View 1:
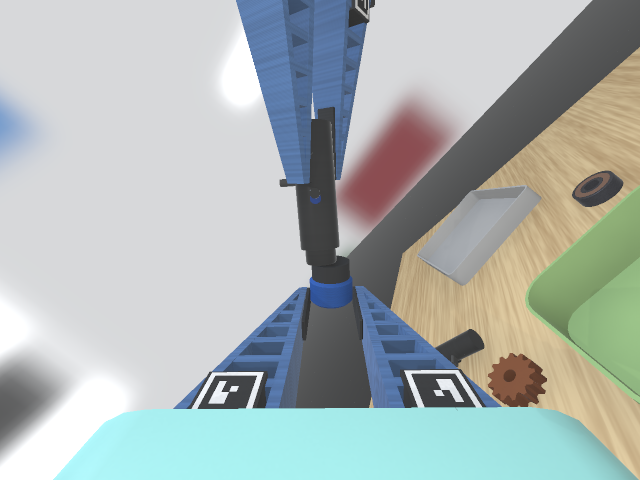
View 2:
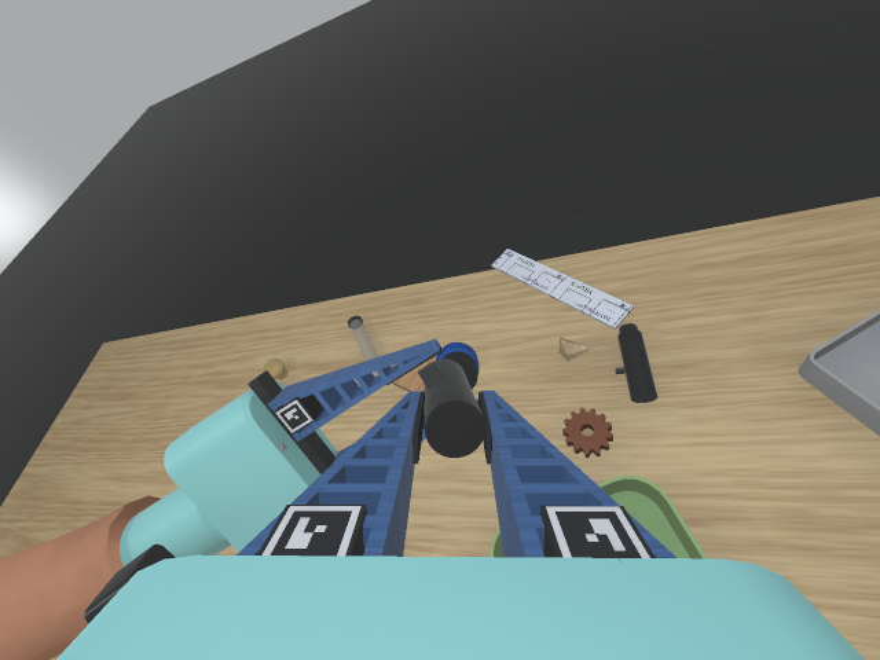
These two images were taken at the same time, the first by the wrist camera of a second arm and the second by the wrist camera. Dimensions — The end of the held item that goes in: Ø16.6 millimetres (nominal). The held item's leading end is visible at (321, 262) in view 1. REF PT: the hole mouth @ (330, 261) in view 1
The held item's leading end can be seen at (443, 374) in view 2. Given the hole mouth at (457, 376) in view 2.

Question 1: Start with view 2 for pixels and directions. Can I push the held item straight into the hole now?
Not yet. Tilt the held item's rear end 4.2 deg to the left and 5.9 deg further from the camera, pivoting on its tip. Move the held item 0.0075 m to the right and 0.0011 m further from the camera. Then push it straight in.
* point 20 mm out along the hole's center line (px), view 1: (329, 226)
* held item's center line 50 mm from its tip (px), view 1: (314, 169)
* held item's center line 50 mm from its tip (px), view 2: (450, 407)
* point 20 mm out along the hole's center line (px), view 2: (458, 391)
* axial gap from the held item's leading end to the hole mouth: 0.0011 m
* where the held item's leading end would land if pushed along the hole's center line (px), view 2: (443, 374)
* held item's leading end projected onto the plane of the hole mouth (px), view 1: (321, 264)
